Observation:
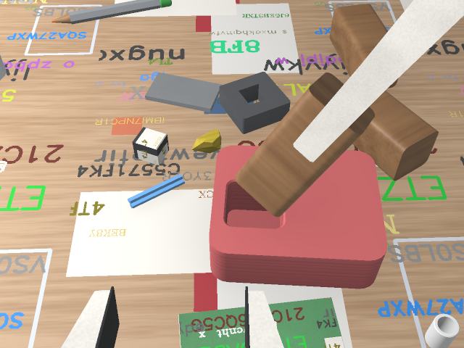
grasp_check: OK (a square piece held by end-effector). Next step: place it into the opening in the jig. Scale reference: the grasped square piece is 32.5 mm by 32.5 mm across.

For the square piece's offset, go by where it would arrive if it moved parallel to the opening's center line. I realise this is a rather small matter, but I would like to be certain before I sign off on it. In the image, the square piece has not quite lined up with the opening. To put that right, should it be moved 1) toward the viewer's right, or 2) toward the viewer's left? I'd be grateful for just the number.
2
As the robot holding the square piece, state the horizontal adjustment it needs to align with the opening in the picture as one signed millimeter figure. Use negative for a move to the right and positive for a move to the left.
+6 mm
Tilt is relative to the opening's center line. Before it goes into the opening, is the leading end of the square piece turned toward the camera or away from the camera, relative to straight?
toward
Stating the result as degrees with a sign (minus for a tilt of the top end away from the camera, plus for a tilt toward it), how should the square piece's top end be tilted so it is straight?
+7°
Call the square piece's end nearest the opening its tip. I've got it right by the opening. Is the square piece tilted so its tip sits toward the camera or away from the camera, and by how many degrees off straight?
Tip toward the camera, 7°
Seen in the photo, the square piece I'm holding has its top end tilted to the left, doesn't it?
No
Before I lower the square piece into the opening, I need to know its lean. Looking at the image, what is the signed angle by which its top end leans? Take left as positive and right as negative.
-30°
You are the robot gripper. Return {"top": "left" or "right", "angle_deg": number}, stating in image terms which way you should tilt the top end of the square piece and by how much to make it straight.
{"top": "left", "angle_deg": 30}
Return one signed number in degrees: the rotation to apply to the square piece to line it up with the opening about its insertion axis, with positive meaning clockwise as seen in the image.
-29
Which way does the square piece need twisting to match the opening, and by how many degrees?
Counterclockwise, 29°
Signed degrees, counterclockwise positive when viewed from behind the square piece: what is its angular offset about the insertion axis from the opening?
-29
